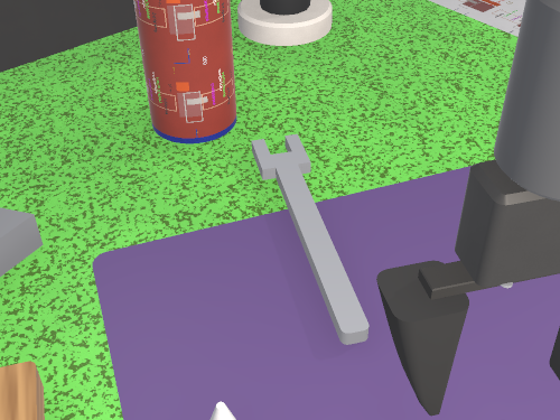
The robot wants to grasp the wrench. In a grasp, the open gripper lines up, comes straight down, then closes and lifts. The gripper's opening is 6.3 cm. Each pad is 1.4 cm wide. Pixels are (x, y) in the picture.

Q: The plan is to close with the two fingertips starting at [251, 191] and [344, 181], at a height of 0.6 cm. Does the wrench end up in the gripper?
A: Yes
